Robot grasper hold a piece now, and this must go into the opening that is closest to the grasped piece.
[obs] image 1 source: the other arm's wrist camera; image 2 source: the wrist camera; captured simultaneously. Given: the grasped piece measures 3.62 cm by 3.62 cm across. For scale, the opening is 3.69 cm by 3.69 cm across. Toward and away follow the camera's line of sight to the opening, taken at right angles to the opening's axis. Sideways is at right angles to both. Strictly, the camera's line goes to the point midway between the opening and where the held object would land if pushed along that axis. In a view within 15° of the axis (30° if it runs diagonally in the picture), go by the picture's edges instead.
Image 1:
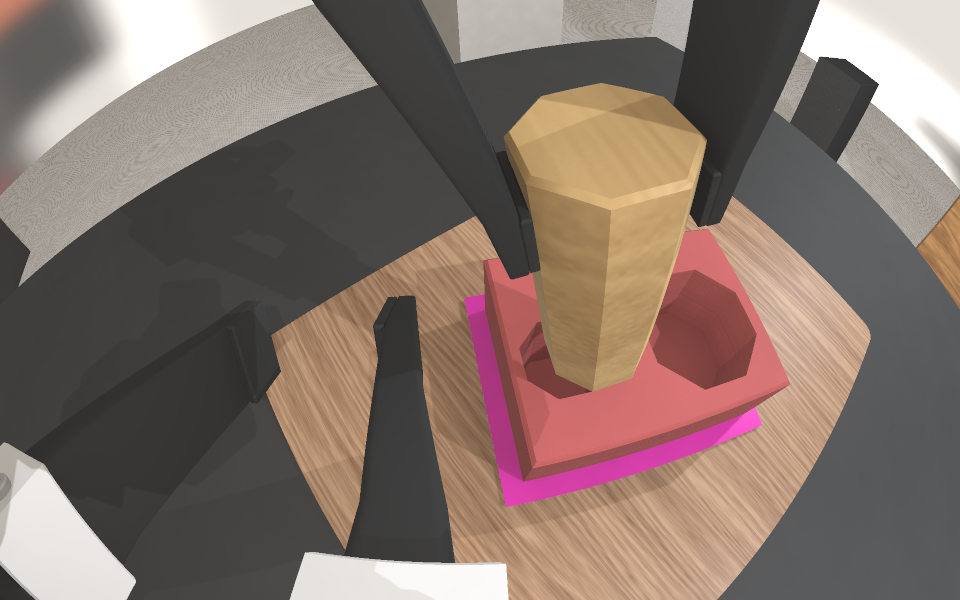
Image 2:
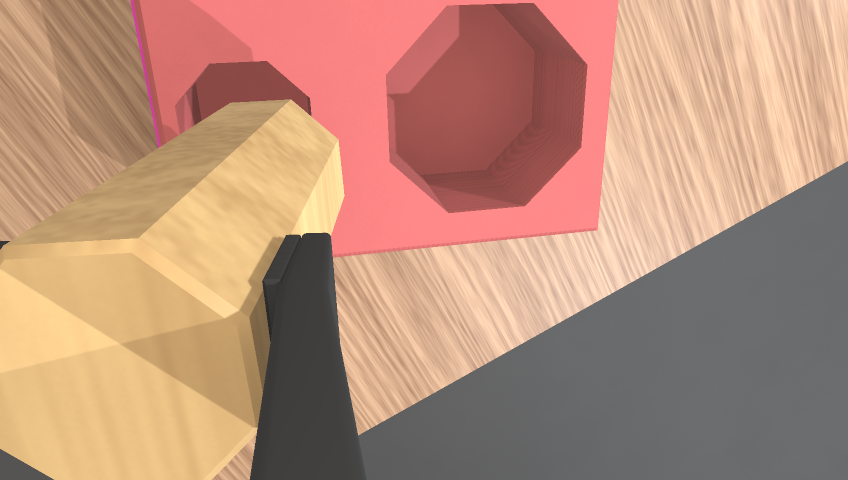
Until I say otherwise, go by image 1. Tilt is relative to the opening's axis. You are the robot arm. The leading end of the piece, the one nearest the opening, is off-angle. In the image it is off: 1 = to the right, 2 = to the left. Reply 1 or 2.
1
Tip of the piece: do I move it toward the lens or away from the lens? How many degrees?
Toward the lens, 7°
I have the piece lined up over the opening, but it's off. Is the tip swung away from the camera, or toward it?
Away from the camera.
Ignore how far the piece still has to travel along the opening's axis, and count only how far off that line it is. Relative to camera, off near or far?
Near
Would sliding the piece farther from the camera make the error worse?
No
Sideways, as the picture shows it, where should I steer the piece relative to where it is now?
Further left
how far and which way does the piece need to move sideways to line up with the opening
9.3 mm left
